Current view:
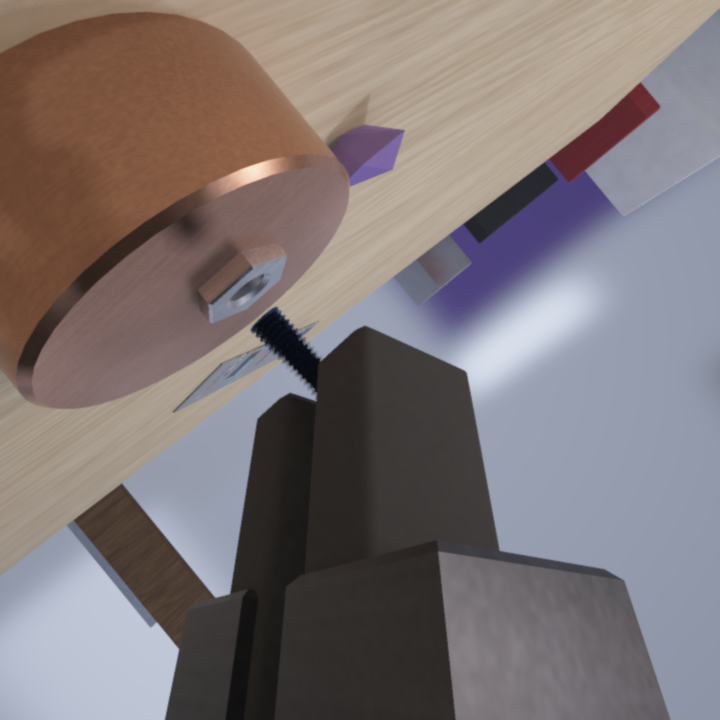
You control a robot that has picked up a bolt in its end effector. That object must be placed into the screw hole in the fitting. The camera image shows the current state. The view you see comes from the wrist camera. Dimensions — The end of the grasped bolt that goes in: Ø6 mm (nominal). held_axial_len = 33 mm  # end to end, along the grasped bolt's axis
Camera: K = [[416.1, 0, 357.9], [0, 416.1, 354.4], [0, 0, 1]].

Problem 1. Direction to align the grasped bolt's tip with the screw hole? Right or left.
Right
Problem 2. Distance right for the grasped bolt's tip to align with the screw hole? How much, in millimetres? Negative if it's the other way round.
1
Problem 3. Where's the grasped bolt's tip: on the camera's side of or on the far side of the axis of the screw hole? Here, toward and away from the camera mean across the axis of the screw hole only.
Camera's side
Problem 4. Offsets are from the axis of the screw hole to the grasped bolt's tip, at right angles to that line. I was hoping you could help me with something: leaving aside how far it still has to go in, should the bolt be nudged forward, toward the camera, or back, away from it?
back
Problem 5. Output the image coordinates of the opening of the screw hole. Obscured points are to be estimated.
(249, 291)
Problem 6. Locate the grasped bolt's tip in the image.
(263, 318)
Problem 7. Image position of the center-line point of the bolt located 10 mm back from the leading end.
(307, 364)
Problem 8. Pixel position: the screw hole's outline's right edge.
(266, 277)
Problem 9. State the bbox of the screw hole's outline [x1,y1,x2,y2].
[231, 276, 267, 305]
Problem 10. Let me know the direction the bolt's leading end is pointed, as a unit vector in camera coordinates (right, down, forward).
[-0.68, -0.73, -0.06]
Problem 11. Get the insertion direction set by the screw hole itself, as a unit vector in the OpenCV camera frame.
[-0.64, -0.77, 0.00]
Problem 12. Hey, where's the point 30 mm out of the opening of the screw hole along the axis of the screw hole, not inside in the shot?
(365, 431)
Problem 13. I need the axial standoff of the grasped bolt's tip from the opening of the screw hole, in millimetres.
6
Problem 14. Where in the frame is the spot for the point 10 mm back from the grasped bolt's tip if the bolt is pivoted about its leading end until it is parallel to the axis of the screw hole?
(303, 367)
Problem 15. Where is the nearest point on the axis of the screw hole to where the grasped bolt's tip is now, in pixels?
(271, 317)
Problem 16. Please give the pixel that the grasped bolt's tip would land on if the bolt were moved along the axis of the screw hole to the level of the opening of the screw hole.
(240, 290)
